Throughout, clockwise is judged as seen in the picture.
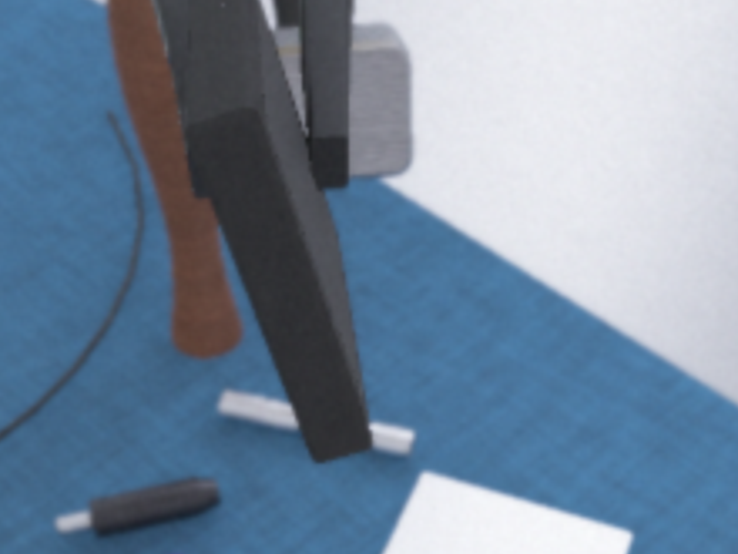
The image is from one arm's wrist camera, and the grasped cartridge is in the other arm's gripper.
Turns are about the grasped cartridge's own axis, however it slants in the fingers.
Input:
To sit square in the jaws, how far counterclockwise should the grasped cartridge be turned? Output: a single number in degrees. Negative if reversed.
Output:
-14
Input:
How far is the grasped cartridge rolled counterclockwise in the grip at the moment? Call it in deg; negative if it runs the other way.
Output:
14
